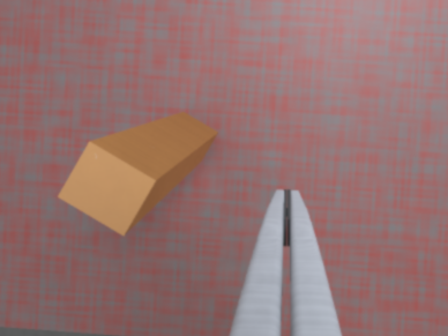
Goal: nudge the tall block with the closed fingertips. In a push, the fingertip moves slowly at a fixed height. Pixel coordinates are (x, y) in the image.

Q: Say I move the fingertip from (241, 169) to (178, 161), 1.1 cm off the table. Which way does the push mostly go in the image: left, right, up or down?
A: left

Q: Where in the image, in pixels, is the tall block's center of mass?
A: (162, 154)

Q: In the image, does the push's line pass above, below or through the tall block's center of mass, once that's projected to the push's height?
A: Below it

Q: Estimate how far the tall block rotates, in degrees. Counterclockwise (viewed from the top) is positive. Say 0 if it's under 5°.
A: -47
